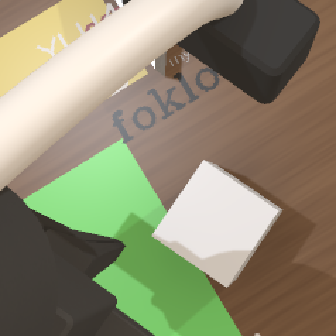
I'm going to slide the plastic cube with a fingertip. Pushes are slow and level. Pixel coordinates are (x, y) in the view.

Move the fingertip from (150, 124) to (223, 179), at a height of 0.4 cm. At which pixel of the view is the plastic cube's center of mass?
(220, 222)

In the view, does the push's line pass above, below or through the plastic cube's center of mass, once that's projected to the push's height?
Above it

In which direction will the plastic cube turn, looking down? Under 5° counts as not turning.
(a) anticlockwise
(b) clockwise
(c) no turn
b
